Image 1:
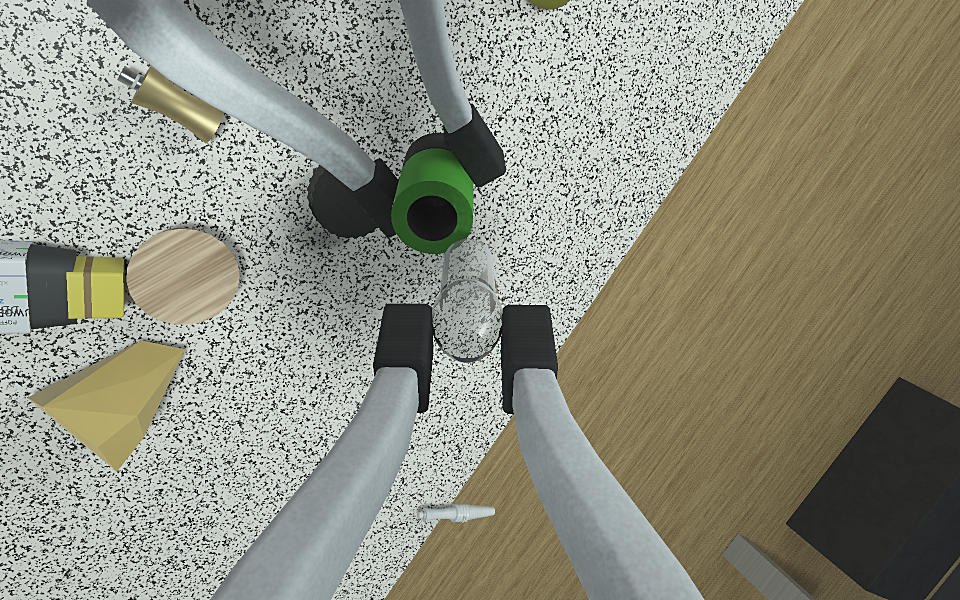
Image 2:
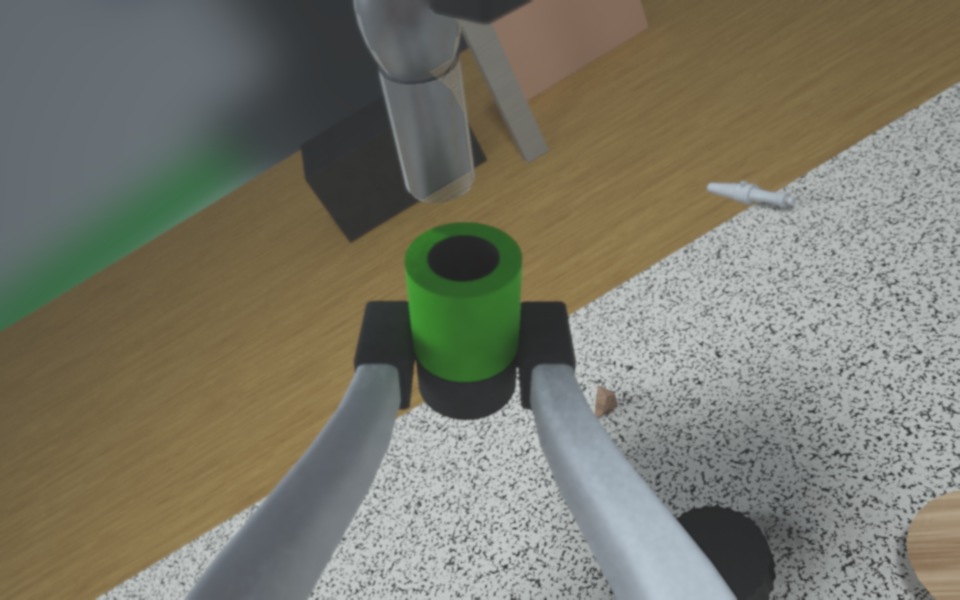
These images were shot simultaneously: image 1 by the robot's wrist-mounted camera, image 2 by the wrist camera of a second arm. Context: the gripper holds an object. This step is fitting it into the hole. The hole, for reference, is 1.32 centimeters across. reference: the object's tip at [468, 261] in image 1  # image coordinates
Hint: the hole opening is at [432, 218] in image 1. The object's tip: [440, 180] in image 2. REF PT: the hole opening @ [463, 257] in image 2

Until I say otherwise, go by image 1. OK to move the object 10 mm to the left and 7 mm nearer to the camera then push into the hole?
Not yet. Swing the object's back end 9° further from the camera, pivoting on its leading end. Then make that move, and slide it straight in.
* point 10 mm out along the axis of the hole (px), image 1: [429, 237]
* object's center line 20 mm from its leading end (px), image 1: [467, 293]
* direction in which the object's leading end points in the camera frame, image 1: [-0.01, -0.43, 0.90]
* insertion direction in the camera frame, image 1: [0.00, -0.56, 0.83]
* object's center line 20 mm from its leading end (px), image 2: [422, 84]
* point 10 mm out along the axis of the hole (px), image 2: [462, 211]
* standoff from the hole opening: 9 mm
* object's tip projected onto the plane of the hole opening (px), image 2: [442, 219]
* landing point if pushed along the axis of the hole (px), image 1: [468, 244]
